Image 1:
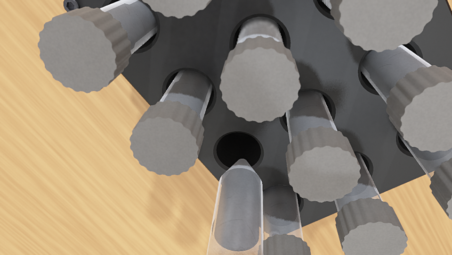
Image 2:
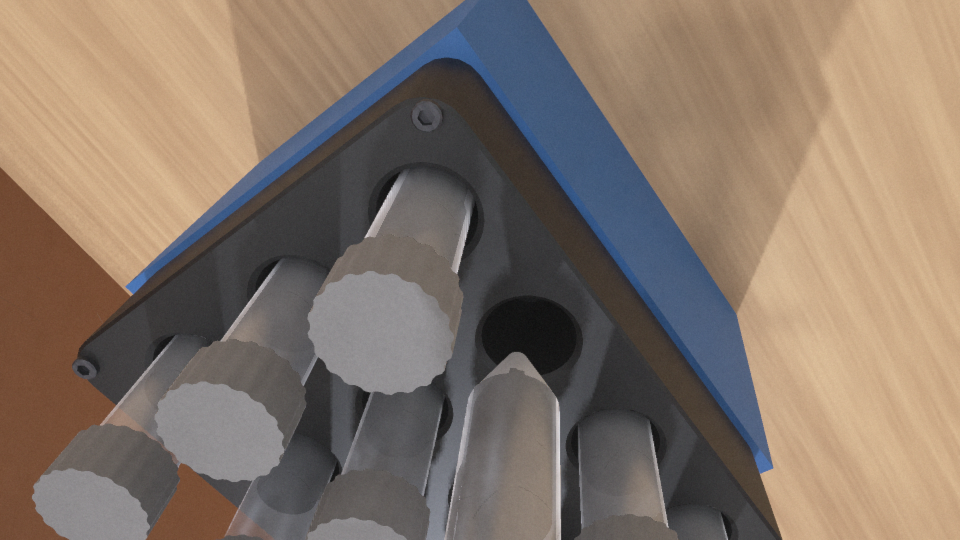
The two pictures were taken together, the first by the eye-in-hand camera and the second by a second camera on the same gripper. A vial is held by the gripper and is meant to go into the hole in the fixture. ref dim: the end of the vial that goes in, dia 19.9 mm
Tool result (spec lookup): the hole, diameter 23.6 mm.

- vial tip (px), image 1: (242, 162)
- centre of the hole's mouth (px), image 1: (238, 153)
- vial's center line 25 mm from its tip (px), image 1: (239, 196)
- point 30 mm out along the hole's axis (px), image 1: (234, 191)
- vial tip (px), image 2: (517, 360)
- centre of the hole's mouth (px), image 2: (528, 341)
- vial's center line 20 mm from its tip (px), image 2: (512, 416)
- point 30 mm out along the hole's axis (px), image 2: (523, 423)
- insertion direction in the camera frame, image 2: [0.09, -0.49, 0.87]
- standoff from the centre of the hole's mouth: 8 mm
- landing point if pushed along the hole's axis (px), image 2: (518, 340)
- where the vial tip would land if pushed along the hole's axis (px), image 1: (243, 153)

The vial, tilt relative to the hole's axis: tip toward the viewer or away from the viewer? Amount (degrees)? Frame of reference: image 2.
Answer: 0.0 degrees

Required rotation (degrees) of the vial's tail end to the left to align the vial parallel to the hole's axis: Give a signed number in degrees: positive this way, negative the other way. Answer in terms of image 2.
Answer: 0.0
